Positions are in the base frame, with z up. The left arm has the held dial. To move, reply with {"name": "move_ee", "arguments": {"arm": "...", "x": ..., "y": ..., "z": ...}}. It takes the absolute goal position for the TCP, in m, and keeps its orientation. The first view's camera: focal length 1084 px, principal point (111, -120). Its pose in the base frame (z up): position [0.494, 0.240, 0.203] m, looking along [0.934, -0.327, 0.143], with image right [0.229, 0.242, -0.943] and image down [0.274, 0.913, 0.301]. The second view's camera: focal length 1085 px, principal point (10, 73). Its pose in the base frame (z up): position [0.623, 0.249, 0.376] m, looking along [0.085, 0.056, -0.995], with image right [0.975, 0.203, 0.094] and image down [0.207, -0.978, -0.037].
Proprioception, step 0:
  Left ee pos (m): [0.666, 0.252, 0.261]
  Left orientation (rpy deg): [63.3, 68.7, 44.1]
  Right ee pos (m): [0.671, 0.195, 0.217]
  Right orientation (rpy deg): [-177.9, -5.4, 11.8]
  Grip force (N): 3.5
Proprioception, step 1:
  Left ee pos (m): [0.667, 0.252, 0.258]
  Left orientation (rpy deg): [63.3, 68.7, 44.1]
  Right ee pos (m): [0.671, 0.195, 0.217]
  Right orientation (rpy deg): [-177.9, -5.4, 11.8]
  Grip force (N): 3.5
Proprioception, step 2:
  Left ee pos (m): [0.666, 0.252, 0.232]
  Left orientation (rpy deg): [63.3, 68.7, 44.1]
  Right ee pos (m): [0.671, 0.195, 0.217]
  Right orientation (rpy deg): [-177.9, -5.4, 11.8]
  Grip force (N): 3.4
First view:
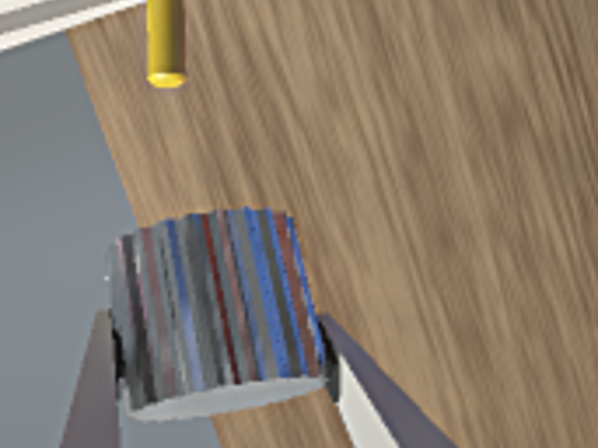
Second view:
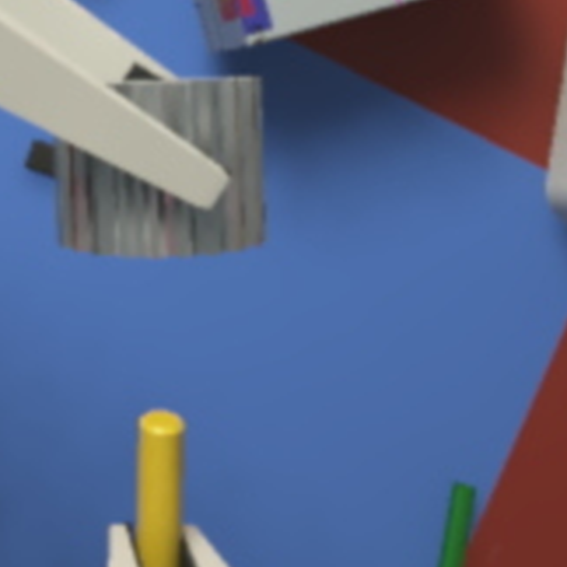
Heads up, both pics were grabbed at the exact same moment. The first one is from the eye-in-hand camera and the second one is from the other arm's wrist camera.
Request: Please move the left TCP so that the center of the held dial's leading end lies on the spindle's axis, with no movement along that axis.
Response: {"name": "move_ee", "arguments": {"arm": "left", "x": 0.666, "y": 0.251, "z": 0.236}}
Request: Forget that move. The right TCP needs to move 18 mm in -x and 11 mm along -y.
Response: {"name": "move_ee", "arguments": {"arm": "right", "x": 0.653, "y": 0.184, "z": 0.217}}
